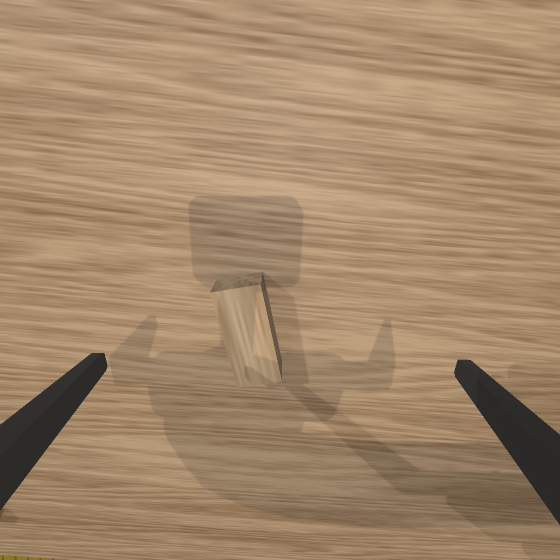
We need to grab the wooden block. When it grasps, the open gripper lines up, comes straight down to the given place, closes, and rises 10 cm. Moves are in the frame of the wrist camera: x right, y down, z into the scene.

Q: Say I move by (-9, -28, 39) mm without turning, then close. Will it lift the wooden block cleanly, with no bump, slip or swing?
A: No.

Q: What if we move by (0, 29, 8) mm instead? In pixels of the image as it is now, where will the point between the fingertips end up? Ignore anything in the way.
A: (280, 443)

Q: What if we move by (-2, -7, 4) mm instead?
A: (274, 338)

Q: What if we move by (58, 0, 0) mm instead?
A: (471, 362)

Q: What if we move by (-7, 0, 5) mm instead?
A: (259, 358)
